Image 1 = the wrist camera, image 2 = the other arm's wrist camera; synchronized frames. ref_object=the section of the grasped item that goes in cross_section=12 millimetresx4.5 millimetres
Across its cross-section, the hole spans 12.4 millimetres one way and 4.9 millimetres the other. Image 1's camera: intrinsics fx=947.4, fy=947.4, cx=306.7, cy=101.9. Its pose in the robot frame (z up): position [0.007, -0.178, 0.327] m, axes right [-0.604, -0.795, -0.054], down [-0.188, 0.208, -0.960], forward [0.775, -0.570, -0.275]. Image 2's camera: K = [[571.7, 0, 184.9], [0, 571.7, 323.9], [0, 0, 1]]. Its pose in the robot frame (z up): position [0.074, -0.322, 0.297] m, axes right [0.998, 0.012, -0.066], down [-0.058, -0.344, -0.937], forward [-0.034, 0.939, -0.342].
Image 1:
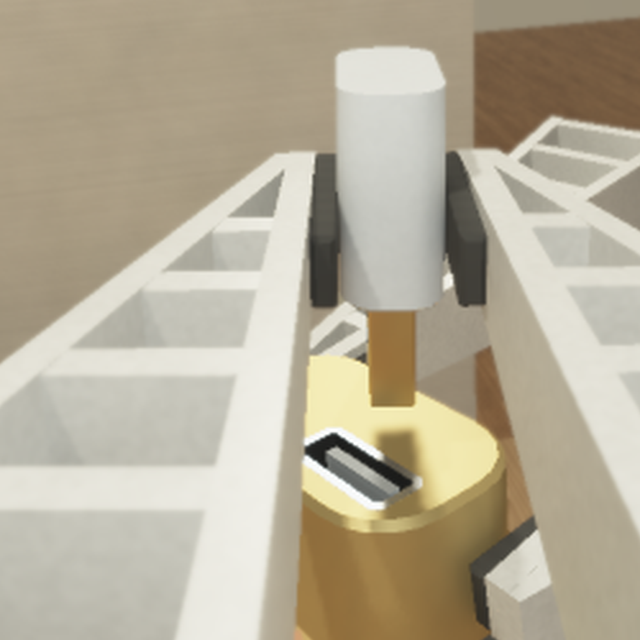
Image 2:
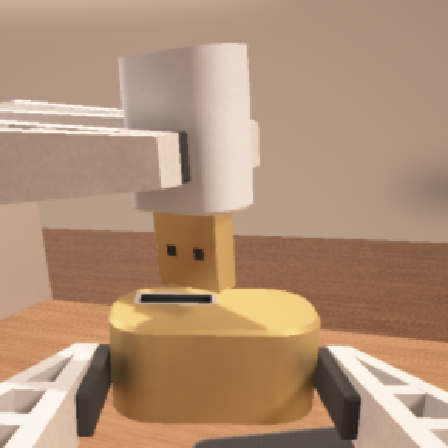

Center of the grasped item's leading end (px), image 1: [389, 375]
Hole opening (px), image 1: [353, 465]
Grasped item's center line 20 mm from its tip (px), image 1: [388, 196]
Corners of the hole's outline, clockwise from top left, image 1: [296, 450], [334, 431], [415, 483], [376, 505]
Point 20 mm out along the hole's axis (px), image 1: [338, 274]
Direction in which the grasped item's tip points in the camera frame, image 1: [0.03, 0.96, 0.27]
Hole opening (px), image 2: [175, 298]
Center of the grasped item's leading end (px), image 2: [196, 284]
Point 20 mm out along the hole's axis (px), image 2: [175, 180]
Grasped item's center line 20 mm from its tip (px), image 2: [187, 151]
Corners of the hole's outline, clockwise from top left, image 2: [141, 293], [211, 294], [212, 303], [139, 302]
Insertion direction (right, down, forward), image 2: [-0.01, 0.93, 0.36]
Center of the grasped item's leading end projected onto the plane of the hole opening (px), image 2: [196, 315]
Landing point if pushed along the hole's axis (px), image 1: [392, 420]
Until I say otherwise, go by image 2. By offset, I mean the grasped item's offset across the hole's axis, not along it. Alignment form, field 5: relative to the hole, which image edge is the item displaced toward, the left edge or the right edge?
Right edge
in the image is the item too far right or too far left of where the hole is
too far right
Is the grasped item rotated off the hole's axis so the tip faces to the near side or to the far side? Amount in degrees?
0 deg
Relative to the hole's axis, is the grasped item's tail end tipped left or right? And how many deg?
5 deg left
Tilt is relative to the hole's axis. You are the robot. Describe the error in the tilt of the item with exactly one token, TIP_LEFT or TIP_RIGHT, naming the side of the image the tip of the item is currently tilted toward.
TIP_RIGHT
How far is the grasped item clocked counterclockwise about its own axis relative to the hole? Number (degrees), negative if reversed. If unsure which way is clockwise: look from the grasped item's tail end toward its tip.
-39
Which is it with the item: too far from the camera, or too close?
Too close to the camera, 8.3 mm.
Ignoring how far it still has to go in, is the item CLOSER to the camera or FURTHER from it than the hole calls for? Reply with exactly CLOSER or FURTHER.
CLOSER
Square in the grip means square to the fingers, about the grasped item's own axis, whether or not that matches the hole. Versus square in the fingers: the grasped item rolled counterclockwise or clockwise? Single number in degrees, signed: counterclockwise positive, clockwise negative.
0
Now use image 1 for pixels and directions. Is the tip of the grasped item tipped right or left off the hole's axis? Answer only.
Left
